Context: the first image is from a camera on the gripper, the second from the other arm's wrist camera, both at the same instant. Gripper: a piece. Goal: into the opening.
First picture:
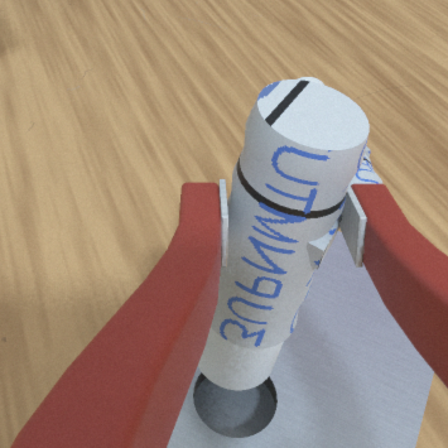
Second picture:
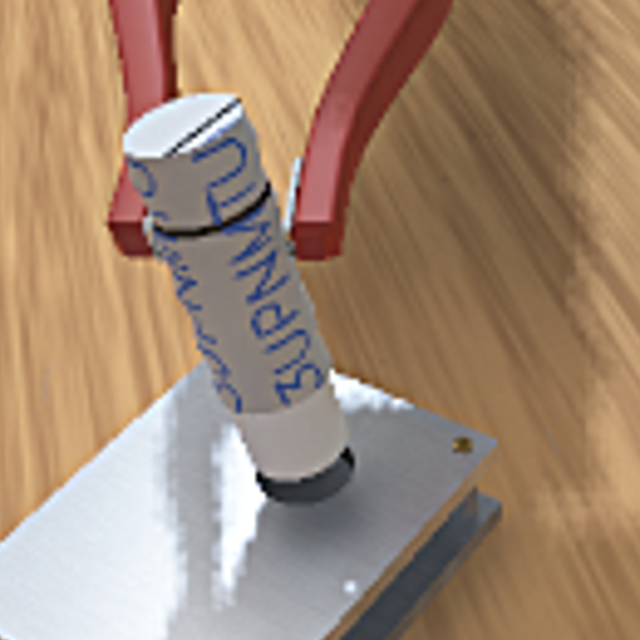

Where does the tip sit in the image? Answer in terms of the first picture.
(232, 351)
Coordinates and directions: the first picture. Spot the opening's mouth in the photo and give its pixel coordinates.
(235, 395)
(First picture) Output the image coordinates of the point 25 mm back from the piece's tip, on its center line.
(254, 286)
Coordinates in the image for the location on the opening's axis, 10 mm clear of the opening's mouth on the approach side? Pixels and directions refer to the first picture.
(238, 371)
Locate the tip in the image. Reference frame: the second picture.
(299, 445)
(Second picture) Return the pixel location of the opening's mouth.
(304, 468)
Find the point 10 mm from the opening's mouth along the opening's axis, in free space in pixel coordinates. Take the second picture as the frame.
(298, 434)
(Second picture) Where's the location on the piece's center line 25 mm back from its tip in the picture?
(264, 349)
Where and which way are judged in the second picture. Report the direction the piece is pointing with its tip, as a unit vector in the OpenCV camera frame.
[0.27, 0.70, 0.66]
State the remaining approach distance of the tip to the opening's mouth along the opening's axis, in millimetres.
11.2 mm
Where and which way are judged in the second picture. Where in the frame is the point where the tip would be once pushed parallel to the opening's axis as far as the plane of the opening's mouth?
(306, 484)
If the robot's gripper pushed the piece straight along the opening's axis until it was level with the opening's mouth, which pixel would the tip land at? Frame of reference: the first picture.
(229, 379)
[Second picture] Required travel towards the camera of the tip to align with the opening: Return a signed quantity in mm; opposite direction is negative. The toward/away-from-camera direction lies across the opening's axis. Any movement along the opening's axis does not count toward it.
-4.7
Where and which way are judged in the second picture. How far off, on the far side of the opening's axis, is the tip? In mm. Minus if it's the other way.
-4.7
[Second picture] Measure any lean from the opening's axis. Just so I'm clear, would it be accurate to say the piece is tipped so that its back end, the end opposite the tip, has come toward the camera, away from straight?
No
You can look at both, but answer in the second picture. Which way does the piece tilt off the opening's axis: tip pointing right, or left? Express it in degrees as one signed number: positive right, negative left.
7
